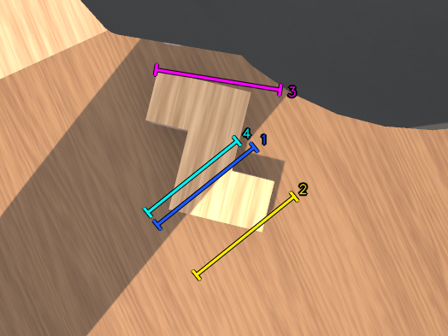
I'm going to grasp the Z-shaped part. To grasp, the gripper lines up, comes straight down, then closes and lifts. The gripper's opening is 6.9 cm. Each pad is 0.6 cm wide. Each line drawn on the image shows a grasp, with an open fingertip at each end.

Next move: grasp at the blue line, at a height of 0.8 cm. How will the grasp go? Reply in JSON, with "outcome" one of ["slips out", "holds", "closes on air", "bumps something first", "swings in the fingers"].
{"outcome": "holds"}
